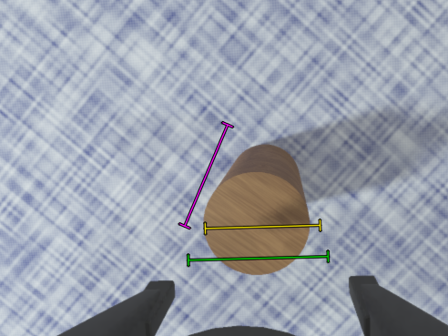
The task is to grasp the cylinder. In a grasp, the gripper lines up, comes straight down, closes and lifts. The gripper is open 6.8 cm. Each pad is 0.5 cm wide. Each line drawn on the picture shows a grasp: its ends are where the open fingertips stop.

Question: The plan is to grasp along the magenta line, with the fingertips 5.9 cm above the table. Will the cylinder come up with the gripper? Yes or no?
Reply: No
